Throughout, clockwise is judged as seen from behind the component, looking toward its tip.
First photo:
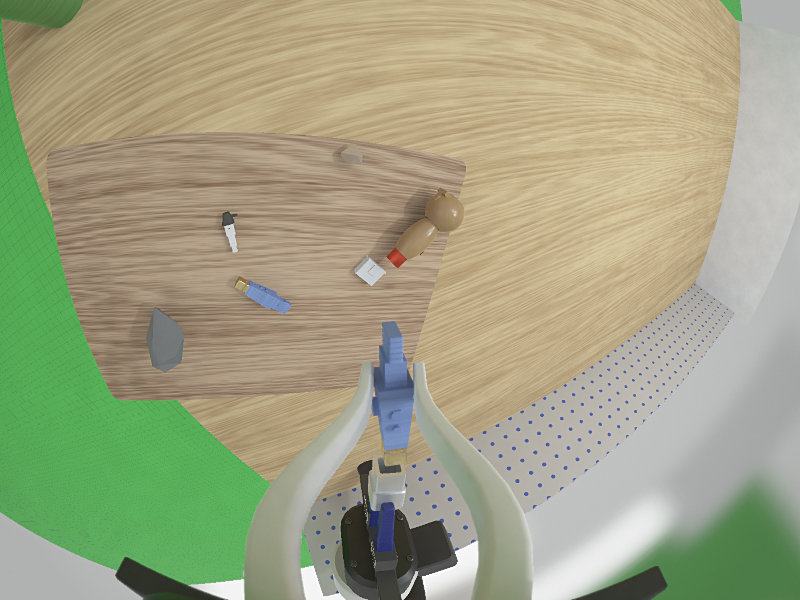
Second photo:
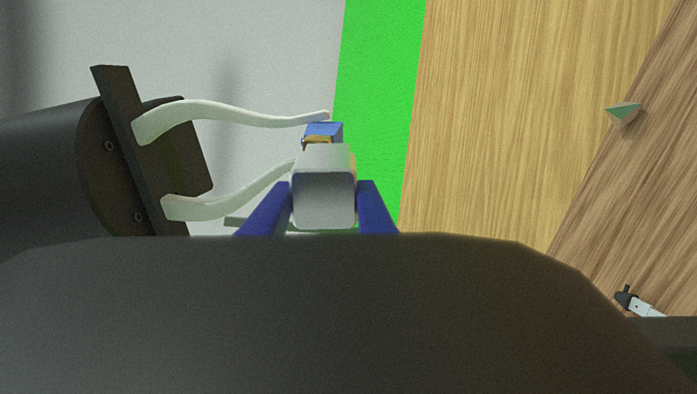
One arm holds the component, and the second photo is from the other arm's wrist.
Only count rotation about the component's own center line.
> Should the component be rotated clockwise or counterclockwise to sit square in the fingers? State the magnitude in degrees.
clockwise, 12.4°

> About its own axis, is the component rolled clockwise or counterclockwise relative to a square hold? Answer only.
counterclockwise
